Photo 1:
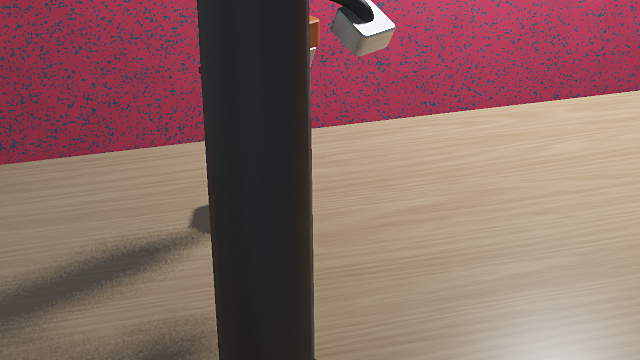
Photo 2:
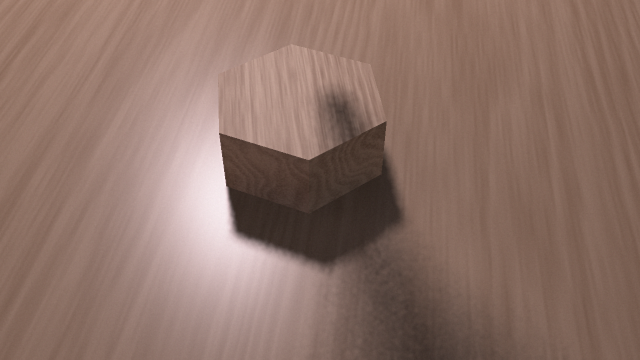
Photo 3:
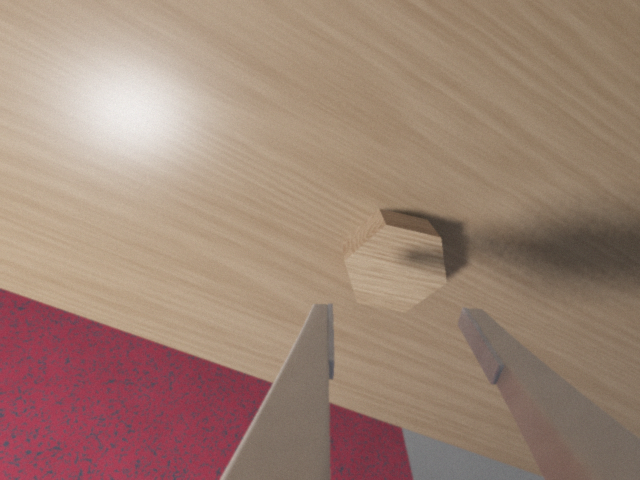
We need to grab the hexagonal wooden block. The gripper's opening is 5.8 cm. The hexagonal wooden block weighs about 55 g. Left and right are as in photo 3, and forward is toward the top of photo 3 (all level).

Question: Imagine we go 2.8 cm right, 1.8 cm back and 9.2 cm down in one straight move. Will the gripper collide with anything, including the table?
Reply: Yes
